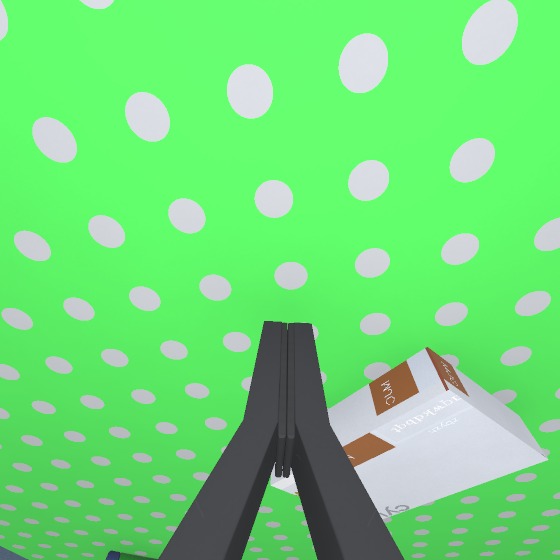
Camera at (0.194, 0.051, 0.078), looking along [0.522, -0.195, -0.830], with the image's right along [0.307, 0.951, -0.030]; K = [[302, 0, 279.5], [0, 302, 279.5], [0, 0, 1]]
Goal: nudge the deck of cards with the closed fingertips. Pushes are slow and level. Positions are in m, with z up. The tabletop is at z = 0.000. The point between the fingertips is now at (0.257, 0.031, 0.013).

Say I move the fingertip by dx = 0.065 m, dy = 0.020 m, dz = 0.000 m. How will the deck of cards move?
It slides along with almost no turn.

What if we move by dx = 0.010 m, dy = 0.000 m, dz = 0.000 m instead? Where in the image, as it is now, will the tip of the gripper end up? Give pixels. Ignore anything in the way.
(295, 365)
